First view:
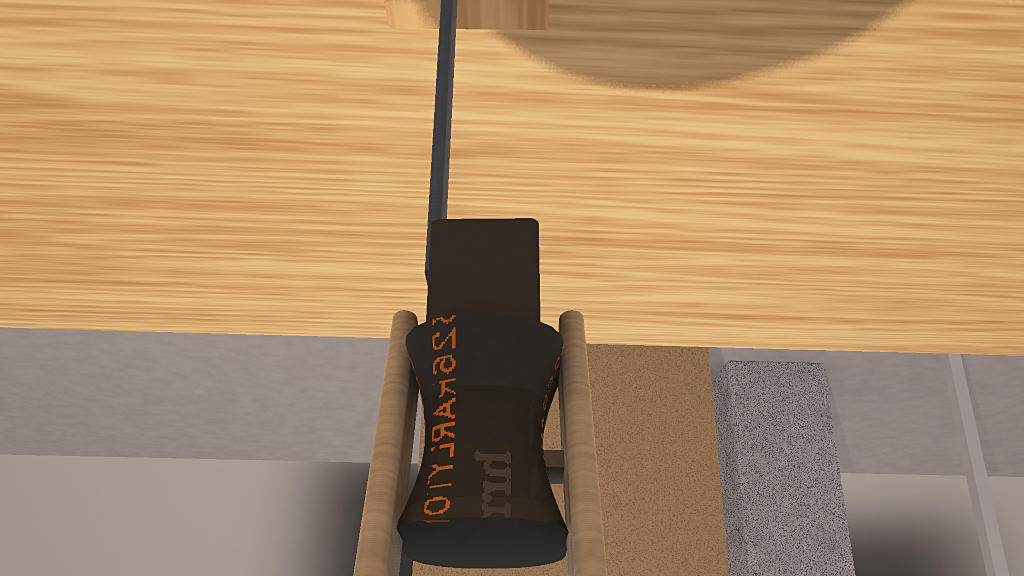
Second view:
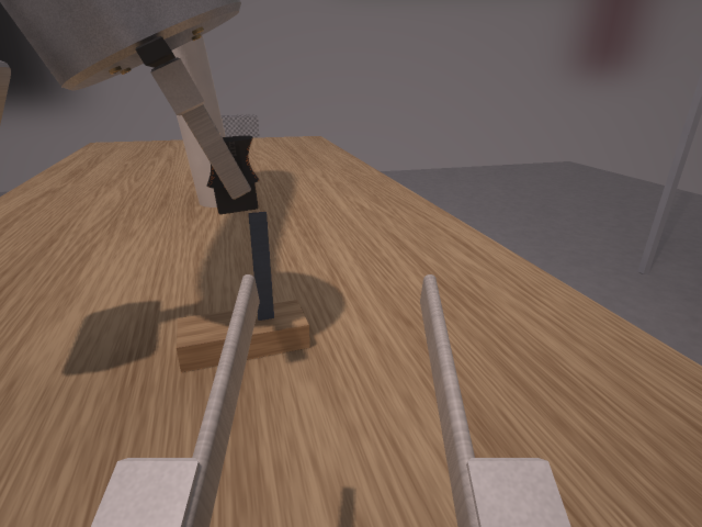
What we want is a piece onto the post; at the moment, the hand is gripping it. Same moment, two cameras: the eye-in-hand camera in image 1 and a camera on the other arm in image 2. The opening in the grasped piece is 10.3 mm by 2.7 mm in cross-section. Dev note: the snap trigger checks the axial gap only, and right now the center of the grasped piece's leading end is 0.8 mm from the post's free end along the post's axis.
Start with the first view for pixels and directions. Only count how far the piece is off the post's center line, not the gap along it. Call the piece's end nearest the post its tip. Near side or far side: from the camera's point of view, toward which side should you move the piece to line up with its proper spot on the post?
Far side
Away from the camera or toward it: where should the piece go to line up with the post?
Away from it
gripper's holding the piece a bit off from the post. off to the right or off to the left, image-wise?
to the right
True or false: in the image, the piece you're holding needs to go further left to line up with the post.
True
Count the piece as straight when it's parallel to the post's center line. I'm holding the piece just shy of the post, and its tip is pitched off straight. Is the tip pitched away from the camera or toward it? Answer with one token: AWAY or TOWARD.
AWAY
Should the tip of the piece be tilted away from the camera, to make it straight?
No
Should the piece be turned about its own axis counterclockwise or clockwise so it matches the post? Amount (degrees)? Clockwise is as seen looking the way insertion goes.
Clockwise, 1°
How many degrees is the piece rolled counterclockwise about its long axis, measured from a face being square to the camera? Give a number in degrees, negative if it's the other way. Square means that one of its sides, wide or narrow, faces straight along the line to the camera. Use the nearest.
3
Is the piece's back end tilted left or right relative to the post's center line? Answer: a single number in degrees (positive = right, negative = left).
0
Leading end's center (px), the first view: (488, 260)
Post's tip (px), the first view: (434, 284)
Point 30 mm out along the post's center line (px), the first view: (422, 503)
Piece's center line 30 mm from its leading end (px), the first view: (484, 491)
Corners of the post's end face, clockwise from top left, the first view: (424, 269), (438, 269), (443, 298), (430, 298)
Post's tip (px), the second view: (257, 212)
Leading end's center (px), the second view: (237, 208)
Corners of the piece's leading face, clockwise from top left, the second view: (217, 208), (255, 202), (258, 209), (219, 215)
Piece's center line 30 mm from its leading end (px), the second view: (228, 151)
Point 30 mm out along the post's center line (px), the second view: (252, 154)
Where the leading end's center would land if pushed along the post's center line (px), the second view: (237, 210)
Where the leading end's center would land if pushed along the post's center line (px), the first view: (488, 255)
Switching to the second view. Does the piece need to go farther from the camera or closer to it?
Closer to the camera, by 7 mm.
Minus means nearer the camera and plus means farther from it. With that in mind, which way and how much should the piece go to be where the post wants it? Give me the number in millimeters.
-7 mm
